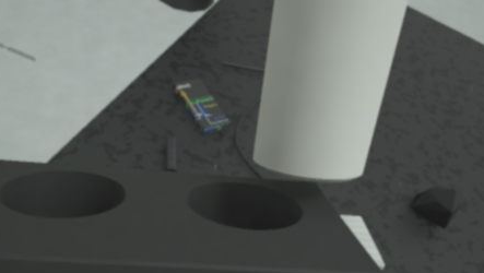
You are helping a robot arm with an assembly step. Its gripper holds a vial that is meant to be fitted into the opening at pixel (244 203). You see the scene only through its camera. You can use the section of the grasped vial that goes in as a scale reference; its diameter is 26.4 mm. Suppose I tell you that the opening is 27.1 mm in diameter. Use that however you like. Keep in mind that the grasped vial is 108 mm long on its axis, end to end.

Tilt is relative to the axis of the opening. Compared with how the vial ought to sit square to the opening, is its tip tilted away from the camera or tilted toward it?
Toward it
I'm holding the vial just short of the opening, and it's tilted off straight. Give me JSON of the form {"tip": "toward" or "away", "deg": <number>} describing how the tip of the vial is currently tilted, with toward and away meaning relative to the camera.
{"tip": "toward", "deg": 4}
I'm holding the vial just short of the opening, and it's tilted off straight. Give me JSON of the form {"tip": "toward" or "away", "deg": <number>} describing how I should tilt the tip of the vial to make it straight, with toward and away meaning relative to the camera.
{"tip": "away", "deg": 4}
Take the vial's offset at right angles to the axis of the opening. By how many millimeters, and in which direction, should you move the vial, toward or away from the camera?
13.7 mm toward the camera
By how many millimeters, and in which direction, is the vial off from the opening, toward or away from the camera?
13.7 mm away from the camera
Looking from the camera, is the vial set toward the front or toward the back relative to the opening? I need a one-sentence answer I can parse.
It is set toward the back.
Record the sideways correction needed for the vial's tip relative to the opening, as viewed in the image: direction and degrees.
Left, 2°
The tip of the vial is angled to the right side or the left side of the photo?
It is angled to the right side.
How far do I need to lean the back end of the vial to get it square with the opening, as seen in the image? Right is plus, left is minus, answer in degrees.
2°
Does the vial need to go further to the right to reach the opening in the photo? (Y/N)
N
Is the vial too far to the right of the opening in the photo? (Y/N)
Y
